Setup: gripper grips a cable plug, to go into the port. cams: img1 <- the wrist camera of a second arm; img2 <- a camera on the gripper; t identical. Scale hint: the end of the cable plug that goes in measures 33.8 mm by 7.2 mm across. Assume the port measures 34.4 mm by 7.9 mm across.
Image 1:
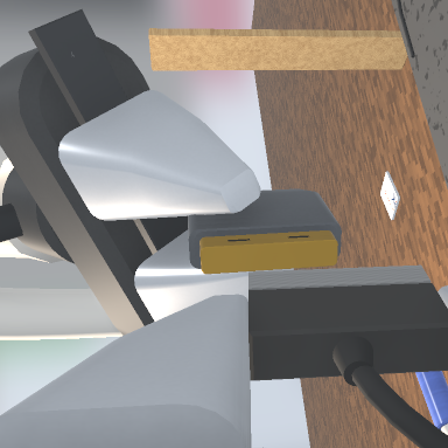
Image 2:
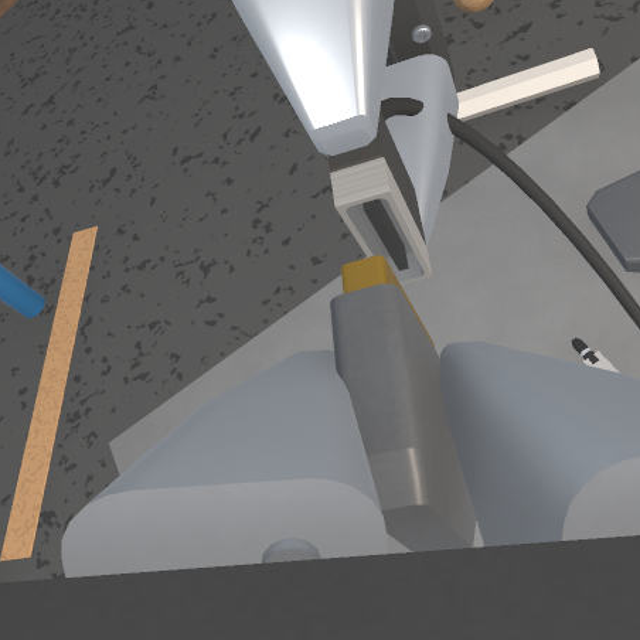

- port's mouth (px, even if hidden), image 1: (335, 290)
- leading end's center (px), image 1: (270, 257)
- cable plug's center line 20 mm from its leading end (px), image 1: (260, 226)
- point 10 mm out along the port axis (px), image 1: (329, 269)
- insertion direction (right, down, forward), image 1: [0.08, 0.39, -0.92]
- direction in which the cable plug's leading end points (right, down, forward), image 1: [0.19, 0.38, -0.90]
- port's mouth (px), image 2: (388, 245)
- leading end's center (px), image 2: (391, 309)
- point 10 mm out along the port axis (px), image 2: (396, 289)
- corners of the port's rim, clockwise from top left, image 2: (343, 208), (385, 196), (425, 275), (391, 284)
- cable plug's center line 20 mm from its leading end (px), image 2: (407, 417)
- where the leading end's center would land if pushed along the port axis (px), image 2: (375, 212)
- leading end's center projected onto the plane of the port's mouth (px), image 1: (274, 296)

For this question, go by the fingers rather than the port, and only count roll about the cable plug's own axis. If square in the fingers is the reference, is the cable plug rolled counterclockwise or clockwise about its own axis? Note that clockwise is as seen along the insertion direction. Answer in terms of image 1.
counterclockwise

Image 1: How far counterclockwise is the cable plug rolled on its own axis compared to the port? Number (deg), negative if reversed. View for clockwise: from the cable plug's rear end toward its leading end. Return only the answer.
1

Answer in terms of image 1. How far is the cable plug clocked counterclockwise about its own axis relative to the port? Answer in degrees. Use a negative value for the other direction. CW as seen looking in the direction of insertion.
1

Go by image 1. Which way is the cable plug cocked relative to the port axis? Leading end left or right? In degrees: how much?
6° right

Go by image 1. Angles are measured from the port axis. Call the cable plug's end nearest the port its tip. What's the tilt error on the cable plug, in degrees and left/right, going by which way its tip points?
6° right

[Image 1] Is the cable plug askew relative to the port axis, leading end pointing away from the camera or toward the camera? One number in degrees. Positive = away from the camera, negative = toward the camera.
1
